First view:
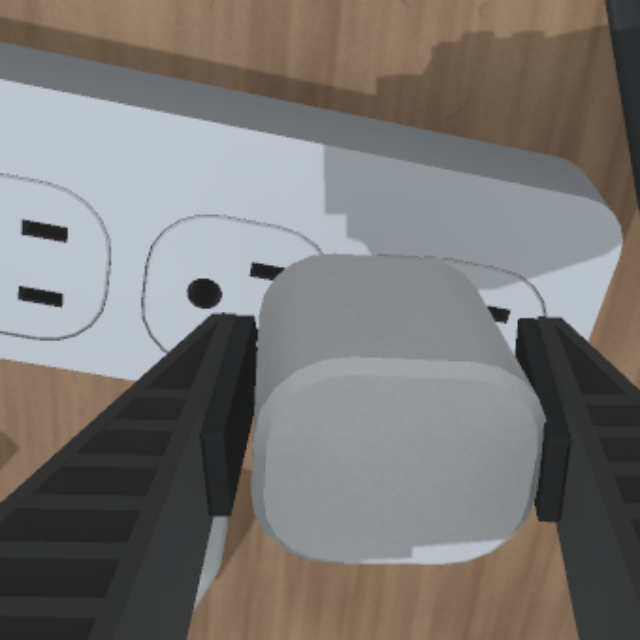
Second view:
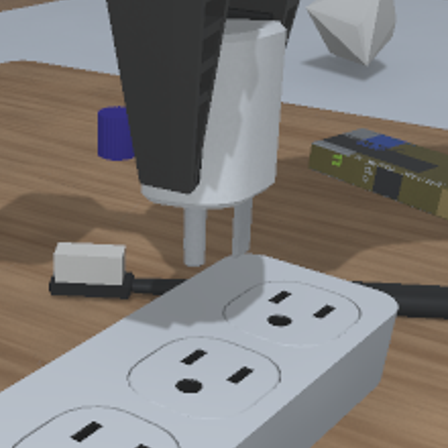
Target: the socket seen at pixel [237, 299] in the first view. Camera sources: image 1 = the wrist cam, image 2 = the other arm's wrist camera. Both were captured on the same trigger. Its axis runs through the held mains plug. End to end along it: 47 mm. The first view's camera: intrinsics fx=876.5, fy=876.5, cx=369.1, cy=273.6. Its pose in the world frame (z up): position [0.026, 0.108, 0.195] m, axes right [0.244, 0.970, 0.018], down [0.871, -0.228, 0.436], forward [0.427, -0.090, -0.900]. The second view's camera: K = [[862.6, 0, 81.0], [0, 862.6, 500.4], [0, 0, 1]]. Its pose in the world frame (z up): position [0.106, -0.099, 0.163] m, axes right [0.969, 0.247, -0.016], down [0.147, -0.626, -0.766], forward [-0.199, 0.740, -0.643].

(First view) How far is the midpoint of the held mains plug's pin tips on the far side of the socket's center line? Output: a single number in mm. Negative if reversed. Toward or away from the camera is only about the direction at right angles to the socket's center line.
-12.7

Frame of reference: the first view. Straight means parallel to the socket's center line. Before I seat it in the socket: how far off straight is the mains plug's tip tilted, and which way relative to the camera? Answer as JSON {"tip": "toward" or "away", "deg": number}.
{"tip": "away", "deg": 5}

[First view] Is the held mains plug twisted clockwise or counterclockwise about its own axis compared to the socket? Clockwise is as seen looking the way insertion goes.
counterclockwise

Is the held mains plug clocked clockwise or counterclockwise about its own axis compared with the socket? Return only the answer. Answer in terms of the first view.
counterclockwise

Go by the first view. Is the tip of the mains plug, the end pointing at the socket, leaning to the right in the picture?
No

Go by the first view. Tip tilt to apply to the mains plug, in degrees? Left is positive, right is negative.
-4°
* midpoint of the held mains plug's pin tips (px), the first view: [360, 295]
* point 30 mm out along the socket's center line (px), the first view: [213, 395]
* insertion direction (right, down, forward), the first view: [-0.02, -0.44, 0.90]
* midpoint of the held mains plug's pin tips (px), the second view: [206, 257]
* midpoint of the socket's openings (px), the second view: [204, 375]
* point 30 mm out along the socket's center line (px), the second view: [215, 249]
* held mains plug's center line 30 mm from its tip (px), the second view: [210, 119]
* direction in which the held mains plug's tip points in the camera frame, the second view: [0.05, 0.83, 0.56]
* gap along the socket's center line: 17.7 mm
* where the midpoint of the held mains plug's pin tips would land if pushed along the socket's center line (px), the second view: [200, 324]
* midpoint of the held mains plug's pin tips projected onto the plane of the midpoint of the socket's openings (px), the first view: [359, 248]

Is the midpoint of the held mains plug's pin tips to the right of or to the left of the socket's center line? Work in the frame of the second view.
left

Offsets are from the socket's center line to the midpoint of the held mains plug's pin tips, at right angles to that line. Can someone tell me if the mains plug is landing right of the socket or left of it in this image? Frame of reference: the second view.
It's landing left of it.
